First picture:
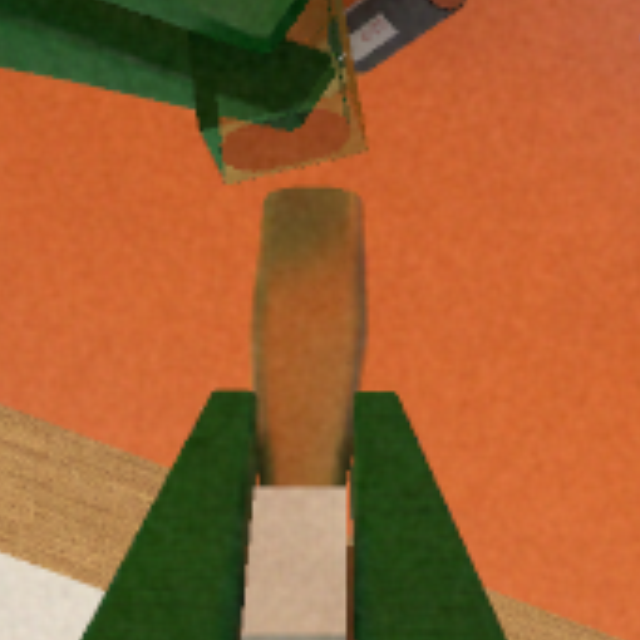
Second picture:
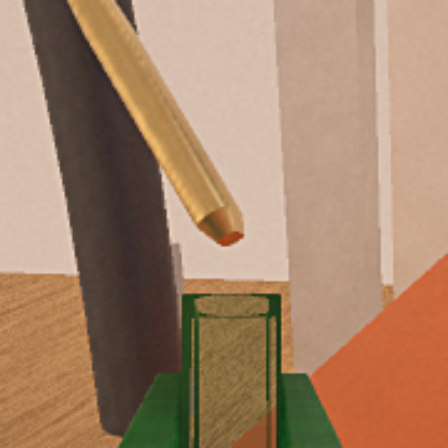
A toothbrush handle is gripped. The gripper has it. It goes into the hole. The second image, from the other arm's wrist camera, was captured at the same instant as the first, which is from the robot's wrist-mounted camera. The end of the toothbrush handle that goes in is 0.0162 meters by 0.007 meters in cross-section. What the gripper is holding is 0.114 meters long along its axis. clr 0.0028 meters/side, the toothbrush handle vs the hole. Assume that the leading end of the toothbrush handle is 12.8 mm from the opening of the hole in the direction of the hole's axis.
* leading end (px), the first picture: (313, 198)
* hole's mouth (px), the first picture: (285, 141)
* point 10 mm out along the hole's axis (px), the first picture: (292, 190)
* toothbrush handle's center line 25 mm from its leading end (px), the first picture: (311, 272)
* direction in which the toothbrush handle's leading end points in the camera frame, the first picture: [0.00, -0.54, 0.84]
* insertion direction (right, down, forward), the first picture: [-0.13, -0.87, 0.47]
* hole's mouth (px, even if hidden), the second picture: (232, 306)
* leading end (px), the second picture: (230, 239)
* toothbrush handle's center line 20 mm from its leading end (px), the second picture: (176, 145)
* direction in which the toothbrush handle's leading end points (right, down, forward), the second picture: [0.50, 0.86, -0.10]
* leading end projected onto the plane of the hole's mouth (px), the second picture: (230, 309)
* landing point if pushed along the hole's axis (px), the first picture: (304, 135)

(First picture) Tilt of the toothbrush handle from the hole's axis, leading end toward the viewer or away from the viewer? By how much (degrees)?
away, 30 deg

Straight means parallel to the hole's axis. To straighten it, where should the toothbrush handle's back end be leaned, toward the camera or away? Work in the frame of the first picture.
It should be leaned away from the camera.

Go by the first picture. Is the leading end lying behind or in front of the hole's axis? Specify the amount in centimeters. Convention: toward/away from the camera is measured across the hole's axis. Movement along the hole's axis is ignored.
in front, 0.09 cm

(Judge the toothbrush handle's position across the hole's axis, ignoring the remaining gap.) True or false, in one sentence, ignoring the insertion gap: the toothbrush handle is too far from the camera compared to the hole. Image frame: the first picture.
False, it is not too far from the camera.

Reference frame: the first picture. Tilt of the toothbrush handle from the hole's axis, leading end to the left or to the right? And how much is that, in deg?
right, 5 deg

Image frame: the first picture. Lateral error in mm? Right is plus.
3.2 mm

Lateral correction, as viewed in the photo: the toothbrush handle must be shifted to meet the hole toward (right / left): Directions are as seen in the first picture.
Left

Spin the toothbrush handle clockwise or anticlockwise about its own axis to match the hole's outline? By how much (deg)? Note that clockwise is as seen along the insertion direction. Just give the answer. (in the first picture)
anticlockwise, 15 deg

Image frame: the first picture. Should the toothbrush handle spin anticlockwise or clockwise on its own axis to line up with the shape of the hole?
anticlockwise
